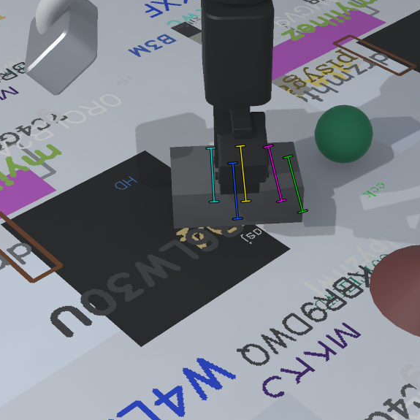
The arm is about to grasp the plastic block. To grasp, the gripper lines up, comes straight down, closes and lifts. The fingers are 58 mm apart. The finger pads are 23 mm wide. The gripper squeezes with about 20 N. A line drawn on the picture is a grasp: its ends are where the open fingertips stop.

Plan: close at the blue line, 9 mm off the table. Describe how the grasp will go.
It's held firmly, and lifts cleanly.
